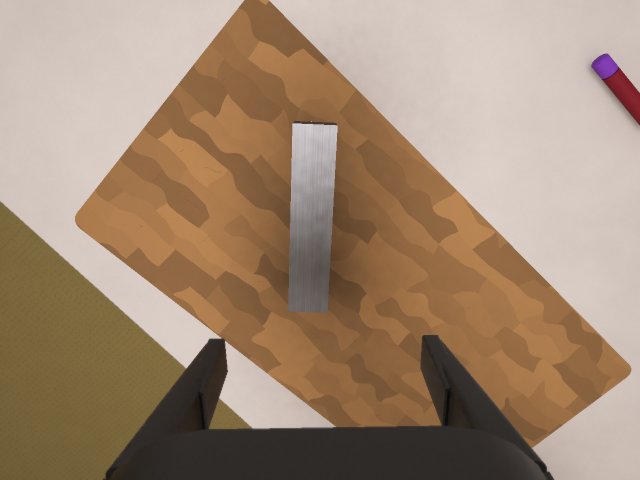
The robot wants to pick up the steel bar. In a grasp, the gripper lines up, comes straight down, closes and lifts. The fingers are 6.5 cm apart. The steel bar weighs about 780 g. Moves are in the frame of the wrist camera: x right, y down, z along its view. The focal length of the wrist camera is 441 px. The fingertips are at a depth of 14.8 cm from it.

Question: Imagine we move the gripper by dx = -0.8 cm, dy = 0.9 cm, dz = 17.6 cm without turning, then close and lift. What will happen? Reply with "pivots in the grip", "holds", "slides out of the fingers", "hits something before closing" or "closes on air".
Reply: pivots in the grip

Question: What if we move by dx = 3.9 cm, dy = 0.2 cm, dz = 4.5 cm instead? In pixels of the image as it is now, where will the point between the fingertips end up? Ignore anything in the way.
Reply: (411, 331)

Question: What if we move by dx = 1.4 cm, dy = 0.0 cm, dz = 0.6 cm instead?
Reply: (363, 348)

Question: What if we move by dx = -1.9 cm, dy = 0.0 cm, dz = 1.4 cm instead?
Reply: (270, 343)

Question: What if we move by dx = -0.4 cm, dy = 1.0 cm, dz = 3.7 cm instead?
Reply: (312, 354)
